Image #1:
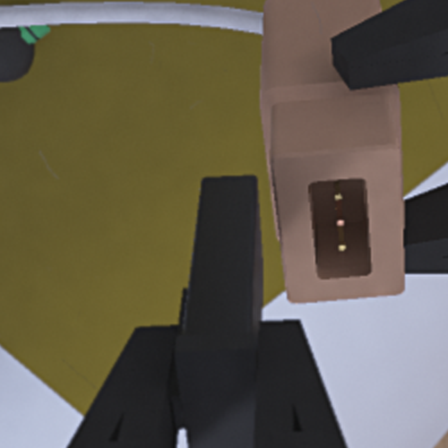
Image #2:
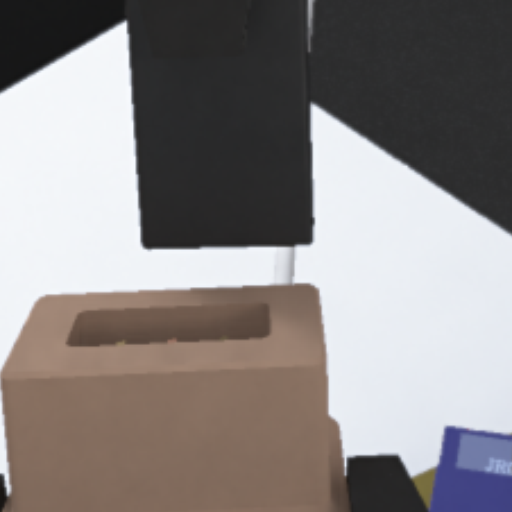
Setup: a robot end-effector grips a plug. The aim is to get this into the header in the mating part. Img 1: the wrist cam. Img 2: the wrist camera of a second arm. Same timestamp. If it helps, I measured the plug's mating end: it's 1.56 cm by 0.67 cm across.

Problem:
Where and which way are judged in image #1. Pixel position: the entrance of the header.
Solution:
[340, 230]
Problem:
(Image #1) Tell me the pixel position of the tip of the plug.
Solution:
[233, 225]
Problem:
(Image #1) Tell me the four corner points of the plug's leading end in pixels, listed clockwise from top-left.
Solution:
[200, 175], [257, 173], [264, 272], [211, 274]
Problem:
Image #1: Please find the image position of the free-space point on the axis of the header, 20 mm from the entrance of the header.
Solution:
[351, 350]
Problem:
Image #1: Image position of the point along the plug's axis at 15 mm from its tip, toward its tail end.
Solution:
[227, 315]
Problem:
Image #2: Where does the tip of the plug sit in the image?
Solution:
[230, 236]
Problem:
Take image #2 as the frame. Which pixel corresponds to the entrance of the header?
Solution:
[171, 324]
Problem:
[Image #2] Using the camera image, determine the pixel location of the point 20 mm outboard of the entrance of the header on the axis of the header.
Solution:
[157, 85]
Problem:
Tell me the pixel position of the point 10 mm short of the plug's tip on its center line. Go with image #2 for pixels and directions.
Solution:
[225, 131]
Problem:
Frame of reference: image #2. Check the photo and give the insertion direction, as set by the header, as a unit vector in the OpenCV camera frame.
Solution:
[0.03, 0.98, 0.22]
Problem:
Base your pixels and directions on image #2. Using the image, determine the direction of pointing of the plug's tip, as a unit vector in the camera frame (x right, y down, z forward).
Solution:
[0.03, 0.98, 0.22]
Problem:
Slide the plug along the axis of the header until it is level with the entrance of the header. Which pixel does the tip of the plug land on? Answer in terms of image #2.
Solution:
[231, 264]
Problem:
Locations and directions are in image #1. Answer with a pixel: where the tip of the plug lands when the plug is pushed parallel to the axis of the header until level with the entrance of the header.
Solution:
[234, 211]
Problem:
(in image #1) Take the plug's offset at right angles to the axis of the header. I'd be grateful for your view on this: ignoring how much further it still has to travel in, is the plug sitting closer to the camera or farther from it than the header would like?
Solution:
closer
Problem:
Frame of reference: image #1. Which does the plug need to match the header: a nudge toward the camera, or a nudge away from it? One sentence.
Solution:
It needs a nudge away from the camera.
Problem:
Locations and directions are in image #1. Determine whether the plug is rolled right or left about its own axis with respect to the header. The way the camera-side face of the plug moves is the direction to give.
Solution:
right
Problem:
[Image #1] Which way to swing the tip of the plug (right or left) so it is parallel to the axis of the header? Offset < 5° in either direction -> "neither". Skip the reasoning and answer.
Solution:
neither
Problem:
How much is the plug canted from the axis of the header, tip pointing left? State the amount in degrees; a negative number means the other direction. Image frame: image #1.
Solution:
0
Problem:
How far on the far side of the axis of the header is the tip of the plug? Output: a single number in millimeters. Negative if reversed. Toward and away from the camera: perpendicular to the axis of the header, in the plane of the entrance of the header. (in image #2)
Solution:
12.7
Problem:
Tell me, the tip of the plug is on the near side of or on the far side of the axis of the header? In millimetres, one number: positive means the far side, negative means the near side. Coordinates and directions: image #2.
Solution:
12.7
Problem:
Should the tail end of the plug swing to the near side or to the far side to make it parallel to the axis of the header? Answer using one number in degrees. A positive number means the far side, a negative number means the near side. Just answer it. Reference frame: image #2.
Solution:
0
